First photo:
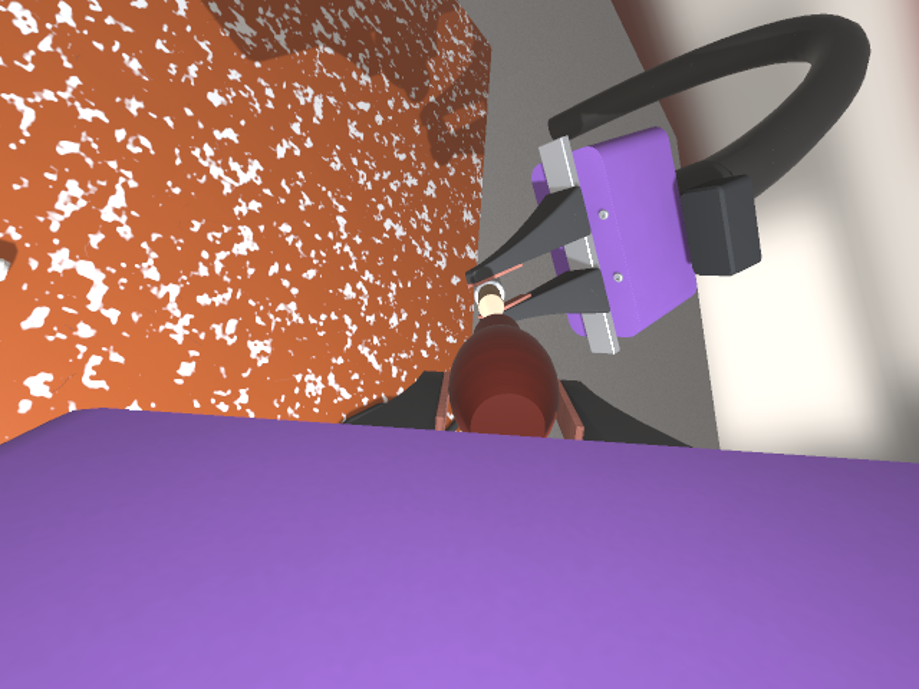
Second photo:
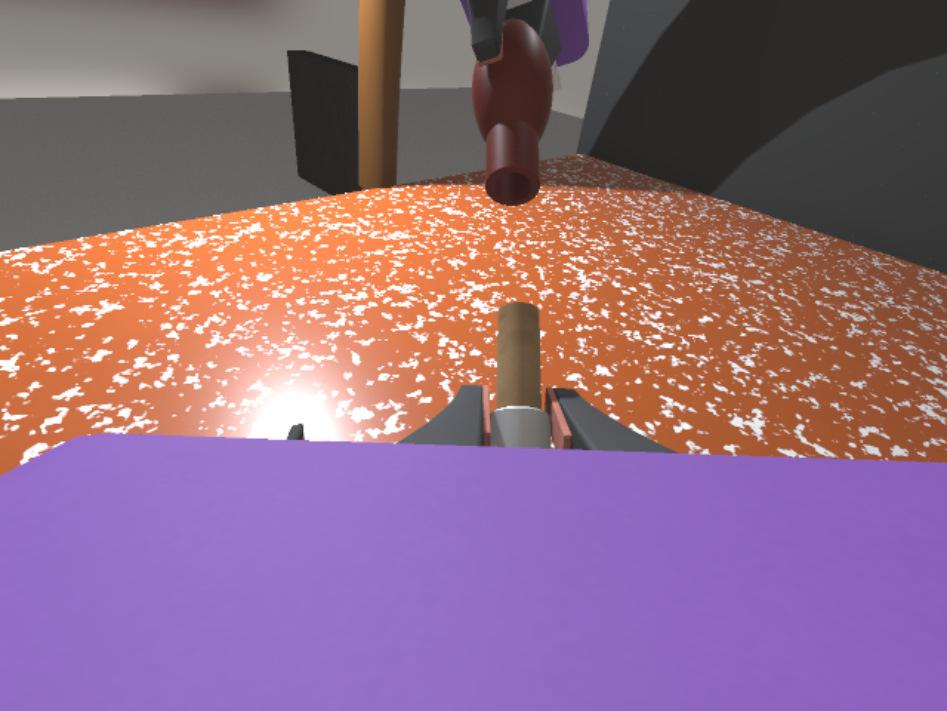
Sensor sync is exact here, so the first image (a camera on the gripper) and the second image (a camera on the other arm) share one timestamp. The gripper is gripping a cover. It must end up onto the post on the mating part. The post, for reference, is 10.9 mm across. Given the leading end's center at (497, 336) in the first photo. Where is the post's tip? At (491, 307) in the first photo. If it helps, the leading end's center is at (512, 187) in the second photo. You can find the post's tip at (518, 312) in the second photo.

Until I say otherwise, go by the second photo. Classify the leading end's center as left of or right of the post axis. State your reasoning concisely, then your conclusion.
Leading end at (512, 187), post at (518, 312)
Gap along the axis ≈ 42.8 mm
Pushed straight on, it lands at (512, 312)
Its miss has a component of 6.3 px left
Scale that way ≈ 3.8 px/mm
Offset = 6.3 / 3.8 = 1.7 mm
Answer: left

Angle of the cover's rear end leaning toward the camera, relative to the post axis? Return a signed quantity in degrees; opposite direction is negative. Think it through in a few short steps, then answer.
Leading end at (512, 187)
50 mm back along its center line: (512, 76)
If it were straight, that would be at (512, 74)
The difference has a component of 1.9 px away from the camera
At about 2.7 px/mm, that's 1.9 / 2.7 = 0.7 mm
Its rear end leans asin(0.7 / 50) = 1° that way, so its leading end points toward the camera
Answer: -1

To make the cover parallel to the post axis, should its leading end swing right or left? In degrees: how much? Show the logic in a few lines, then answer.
Leading end at (512, 187)
50 mm back along its center line: (512, 76)
If it were straight, that would be at (512, 74)
The difference has a component of 0.7 px left
At about 2.94 px/mm, that's 0.7 / 2.94 = 0.2 mm
Its rear end leans asin(0.2 / 50) = 0° that way
Answer: 0°

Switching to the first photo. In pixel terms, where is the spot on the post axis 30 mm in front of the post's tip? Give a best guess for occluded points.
(493, 323)

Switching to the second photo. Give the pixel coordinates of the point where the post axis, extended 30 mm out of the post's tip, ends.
(518, 222)

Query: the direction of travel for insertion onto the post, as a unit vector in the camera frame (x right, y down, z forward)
[-0.03, 0.91, -0.42]

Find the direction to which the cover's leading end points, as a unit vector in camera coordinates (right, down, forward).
[-0.03, 0.90, -0.43]

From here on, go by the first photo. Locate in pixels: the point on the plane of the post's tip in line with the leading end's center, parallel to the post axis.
(492, 310)

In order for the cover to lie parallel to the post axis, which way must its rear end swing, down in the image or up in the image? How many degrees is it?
0°

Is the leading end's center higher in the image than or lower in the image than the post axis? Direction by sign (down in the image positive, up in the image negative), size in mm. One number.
1.6

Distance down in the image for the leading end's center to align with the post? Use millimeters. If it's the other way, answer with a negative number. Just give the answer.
-1.6
